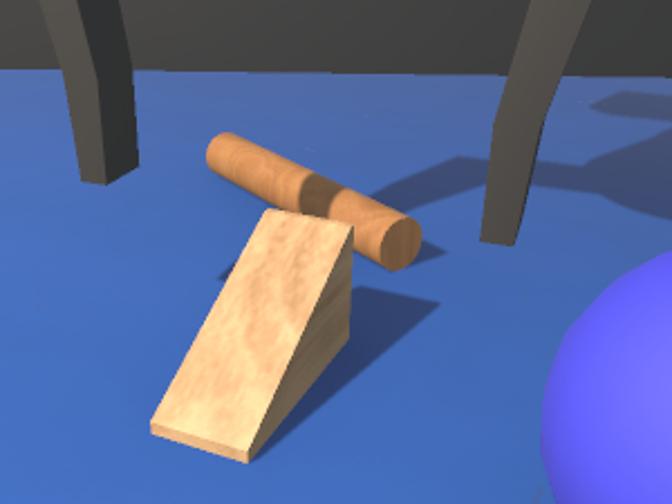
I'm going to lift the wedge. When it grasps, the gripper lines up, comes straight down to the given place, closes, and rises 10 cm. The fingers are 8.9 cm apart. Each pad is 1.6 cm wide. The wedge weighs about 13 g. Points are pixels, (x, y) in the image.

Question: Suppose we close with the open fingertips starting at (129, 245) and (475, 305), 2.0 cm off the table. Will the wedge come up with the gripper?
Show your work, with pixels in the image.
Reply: Way in: clear.
The fingers overlap it by 1.2 cm from their tips.
Width at the pads: 2.3 cm
Once gripped, the pads press on it head-on.
Weight: about 13 g
Center of mass: (274, 326), 1.2 cm horizontally from the middle of where it's gripped
The pads can hold that.
Answer: Yes
